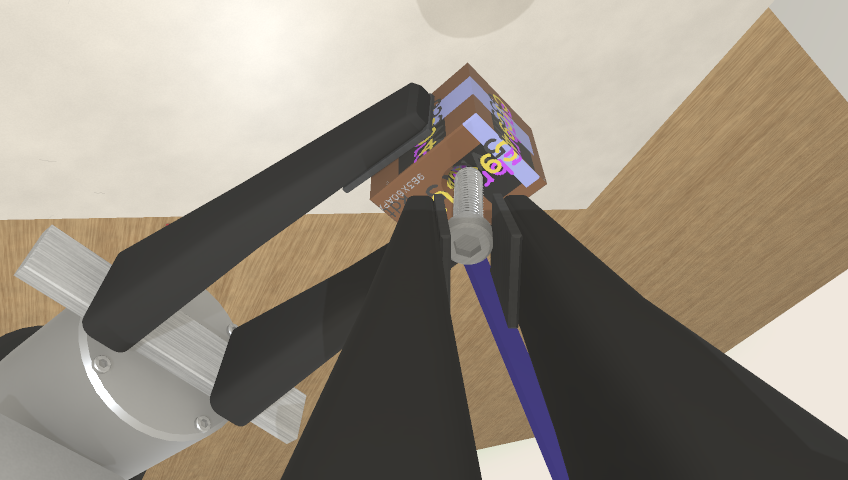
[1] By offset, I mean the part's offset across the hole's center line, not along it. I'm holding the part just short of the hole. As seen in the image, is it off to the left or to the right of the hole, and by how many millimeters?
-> To the right, 1.3 mm

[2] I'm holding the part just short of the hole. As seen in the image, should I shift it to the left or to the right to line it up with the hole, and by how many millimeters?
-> To the left, 1.3 mm

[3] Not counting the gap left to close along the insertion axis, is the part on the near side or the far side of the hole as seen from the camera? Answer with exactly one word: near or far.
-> near

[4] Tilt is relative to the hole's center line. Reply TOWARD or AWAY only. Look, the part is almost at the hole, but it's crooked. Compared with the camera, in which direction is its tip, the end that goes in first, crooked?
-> AWAY

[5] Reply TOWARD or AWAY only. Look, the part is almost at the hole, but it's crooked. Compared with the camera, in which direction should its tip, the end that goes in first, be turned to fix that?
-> TOWARD

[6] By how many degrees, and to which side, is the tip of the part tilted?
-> 4° to the right

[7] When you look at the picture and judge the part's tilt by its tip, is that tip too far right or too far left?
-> The tip is too far right.

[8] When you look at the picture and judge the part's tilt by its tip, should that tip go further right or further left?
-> The tip should go further left.
